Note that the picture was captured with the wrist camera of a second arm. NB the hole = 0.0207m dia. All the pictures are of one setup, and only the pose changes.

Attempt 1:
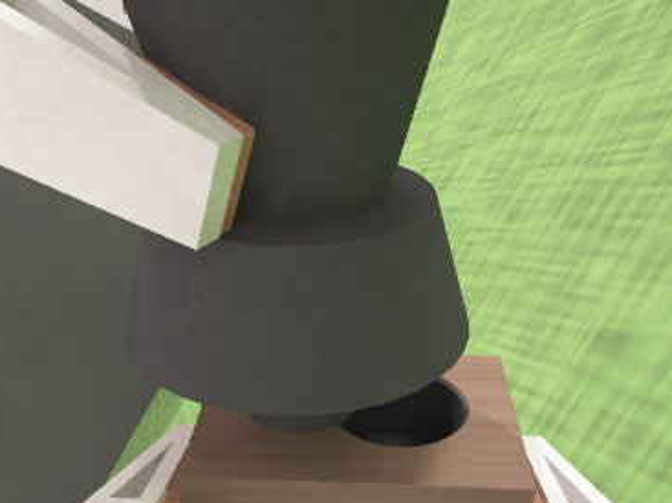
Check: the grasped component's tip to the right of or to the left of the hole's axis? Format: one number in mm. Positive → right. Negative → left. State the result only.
-14.7
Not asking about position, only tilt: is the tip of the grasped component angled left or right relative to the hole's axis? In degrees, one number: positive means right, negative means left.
0

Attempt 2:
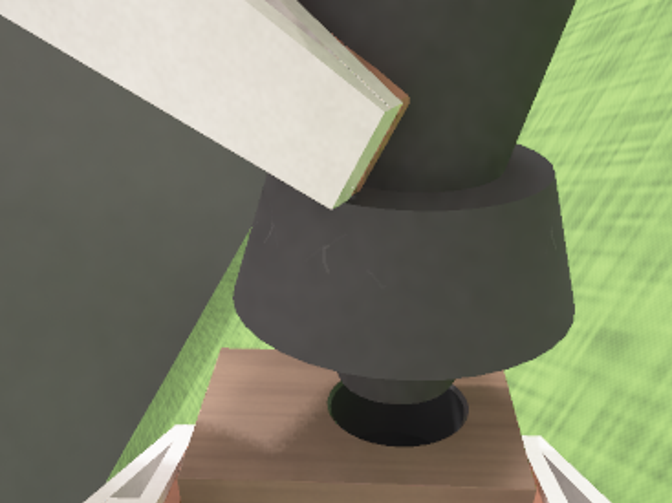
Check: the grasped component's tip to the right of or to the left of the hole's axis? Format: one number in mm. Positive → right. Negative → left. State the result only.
-0.6
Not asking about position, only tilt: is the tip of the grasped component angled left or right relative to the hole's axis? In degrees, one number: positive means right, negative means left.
0

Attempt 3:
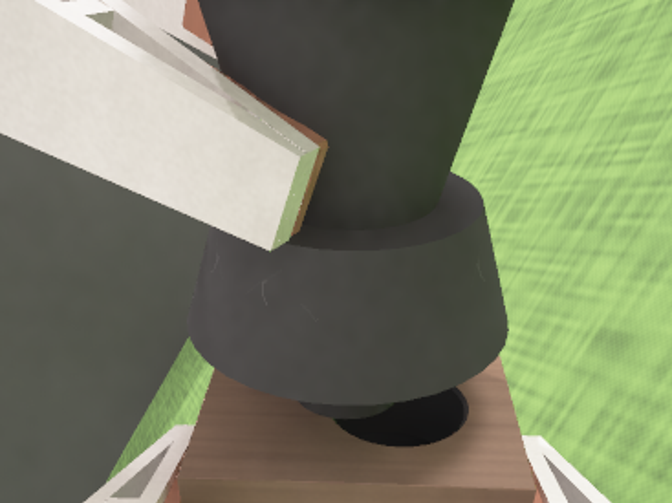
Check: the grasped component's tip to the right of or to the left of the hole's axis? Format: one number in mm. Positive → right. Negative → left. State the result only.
-8.2
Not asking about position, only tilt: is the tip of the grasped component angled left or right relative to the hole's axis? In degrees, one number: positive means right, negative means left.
0

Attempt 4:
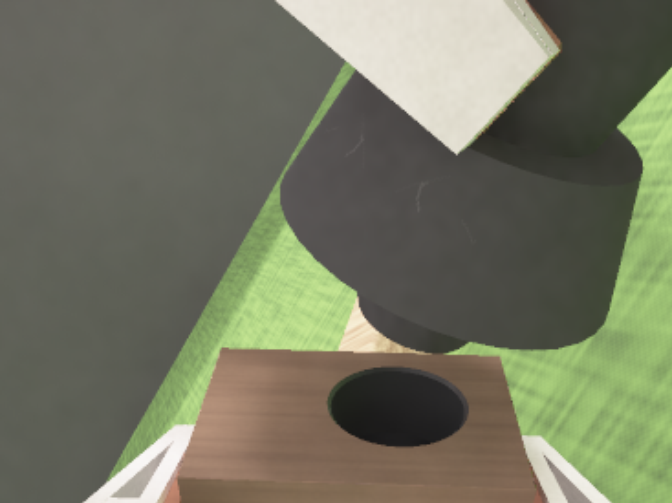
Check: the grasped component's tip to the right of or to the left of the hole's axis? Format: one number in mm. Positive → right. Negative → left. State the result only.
1.4
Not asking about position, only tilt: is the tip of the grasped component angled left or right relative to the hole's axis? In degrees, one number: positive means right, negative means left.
-16

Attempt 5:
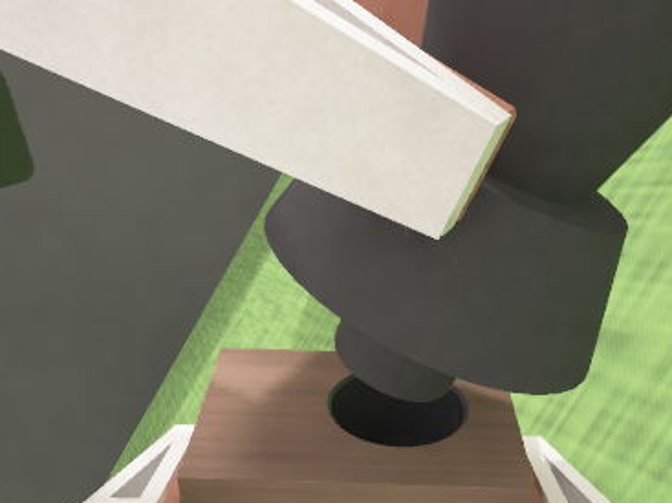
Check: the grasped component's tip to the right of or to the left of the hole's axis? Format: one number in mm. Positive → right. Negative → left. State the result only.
-1.4
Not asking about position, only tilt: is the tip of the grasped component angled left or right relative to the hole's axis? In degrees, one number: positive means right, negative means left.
-21

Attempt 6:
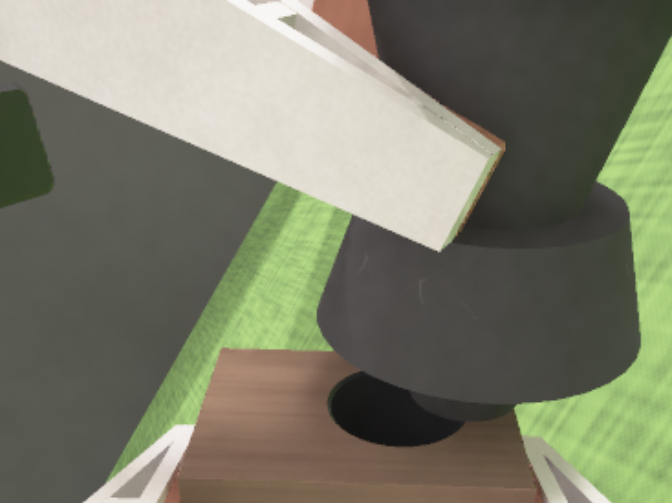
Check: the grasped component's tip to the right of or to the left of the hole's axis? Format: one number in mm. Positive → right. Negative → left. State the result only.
10.0
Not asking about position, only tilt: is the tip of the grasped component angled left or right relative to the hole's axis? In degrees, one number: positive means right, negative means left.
0

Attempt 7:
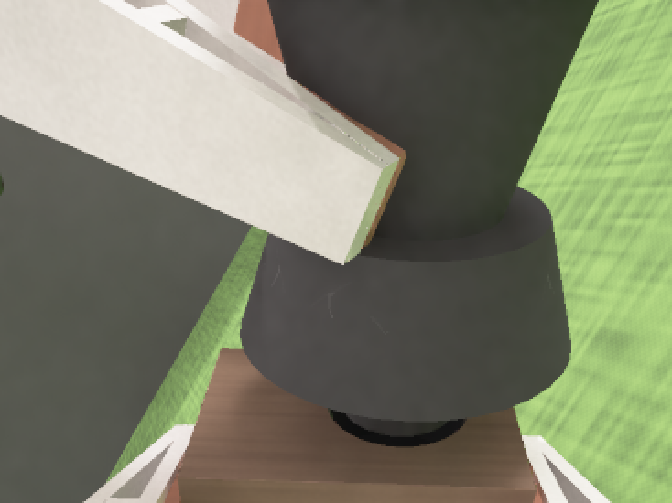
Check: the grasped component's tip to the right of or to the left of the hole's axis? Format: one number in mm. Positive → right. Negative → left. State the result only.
0.0
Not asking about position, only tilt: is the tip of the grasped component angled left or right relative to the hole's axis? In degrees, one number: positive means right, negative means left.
0
